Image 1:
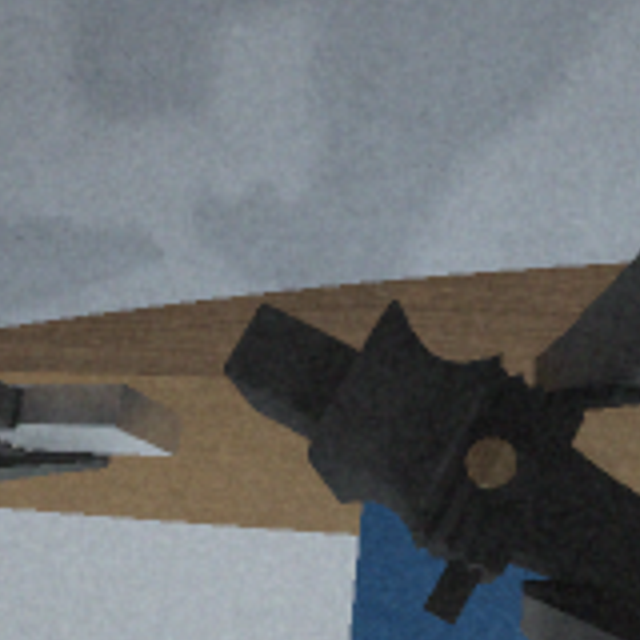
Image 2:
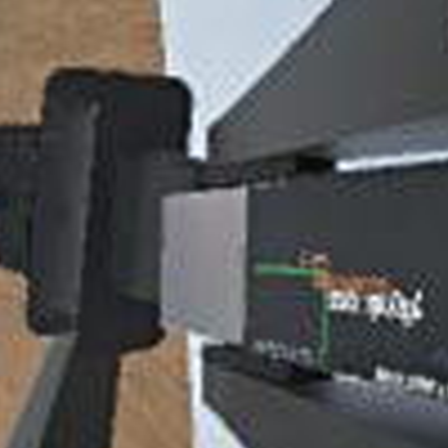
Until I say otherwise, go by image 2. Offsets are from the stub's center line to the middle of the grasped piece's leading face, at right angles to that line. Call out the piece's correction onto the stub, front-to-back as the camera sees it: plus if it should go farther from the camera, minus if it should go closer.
-12 mm
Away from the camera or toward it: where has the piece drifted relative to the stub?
Away from it
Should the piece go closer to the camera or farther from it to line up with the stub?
Closer
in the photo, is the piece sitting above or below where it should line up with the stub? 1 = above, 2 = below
1
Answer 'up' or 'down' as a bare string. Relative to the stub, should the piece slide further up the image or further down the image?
down
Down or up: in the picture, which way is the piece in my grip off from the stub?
up
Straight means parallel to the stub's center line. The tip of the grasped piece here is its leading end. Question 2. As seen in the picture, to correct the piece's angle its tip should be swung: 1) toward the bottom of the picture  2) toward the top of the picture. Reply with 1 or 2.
2
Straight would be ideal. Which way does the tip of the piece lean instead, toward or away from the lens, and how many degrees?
Away from the lens, 24.2°
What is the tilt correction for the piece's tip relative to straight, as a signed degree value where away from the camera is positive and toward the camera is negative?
-24.2°
